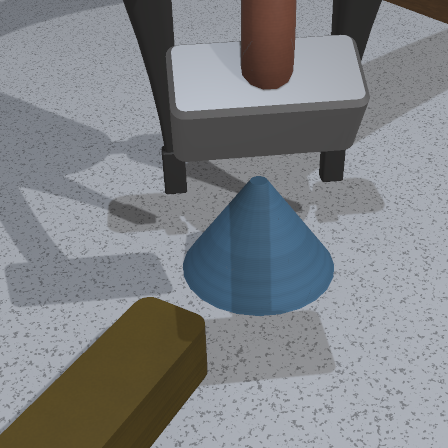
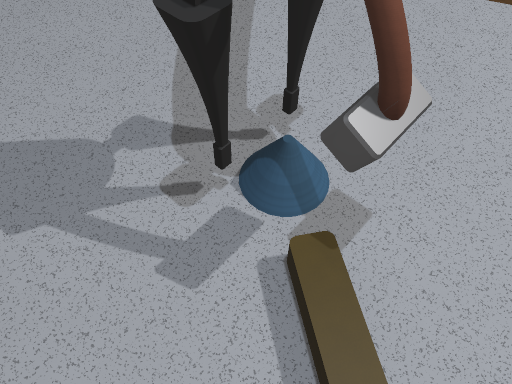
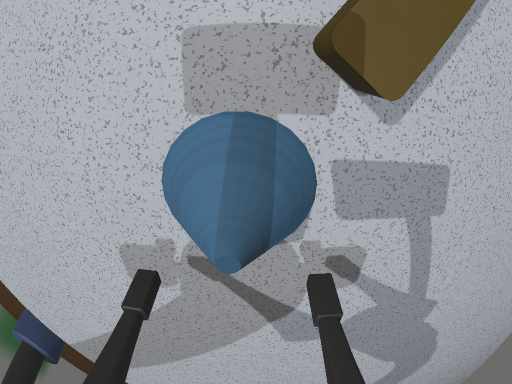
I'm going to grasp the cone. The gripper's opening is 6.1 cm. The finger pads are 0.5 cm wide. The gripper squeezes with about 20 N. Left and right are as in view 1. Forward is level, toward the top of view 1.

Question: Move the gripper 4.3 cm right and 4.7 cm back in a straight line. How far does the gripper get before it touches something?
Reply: About 2.4 cm
